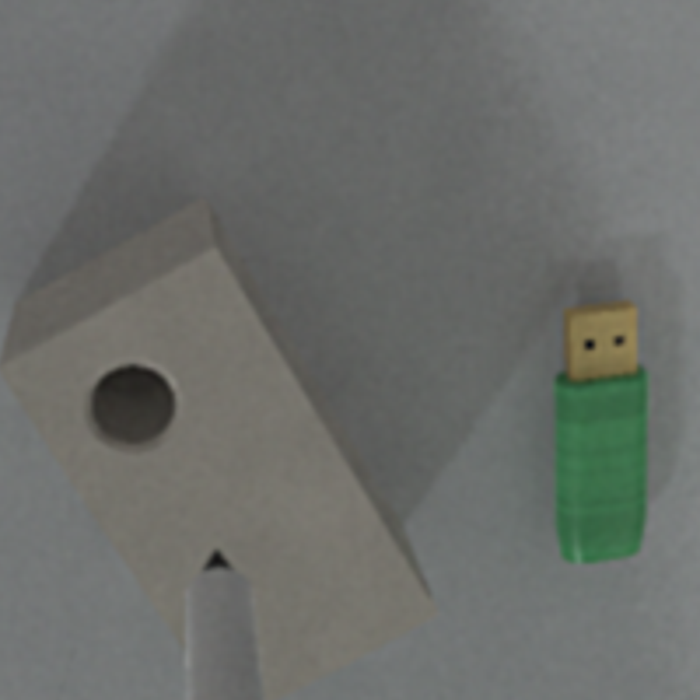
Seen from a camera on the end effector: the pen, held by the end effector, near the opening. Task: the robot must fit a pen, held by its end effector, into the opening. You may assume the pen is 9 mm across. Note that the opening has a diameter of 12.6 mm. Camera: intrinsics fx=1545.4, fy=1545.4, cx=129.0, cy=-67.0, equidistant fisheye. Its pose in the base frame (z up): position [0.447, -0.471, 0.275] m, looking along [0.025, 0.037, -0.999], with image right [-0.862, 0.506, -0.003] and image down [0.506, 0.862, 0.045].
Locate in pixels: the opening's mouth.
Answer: (133, 407)
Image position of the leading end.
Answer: (216, 552)
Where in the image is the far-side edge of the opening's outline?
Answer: (136, 446)
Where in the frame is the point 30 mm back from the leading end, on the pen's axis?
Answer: (224, 668)
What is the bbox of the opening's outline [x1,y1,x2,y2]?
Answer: [90, 367, 176, 446]
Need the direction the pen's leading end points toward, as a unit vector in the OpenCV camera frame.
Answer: [0.02, -0.10, 1.00]
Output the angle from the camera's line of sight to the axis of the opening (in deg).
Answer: 20.1°
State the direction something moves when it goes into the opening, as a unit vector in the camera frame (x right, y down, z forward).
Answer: [0.00, -0.04, 1.00]
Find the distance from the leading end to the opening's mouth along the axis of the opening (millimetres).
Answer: 19 mm
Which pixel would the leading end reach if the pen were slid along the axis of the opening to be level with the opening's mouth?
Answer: (210, 498)
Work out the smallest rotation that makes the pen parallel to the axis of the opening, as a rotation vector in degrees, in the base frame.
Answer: [2, -2, 0]
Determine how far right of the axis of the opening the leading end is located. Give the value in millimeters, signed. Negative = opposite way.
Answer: +10
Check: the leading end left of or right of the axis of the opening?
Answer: right
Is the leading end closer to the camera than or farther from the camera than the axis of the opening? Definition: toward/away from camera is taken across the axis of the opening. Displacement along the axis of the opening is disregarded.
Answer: farther
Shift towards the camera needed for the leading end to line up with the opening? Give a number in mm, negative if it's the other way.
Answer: +16
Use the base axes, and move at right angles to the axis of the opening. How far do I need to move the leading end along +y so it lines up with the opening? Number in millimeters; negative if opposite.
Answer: -19
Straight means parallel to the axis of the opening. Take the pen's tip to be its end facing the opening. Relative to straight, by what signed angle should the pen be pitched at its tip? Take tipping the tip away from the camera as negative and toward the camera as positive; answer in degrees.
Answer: -2.9°
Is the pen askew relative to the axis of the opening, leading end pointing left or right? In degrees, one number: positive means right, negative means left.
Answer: +1.2
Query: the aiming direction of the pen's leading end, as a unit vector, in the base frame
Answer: [-0.04, -0.03, -1.00]
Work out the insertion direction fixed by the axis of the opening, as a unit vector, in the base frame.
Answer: [0.00, 0.00, -1.00]
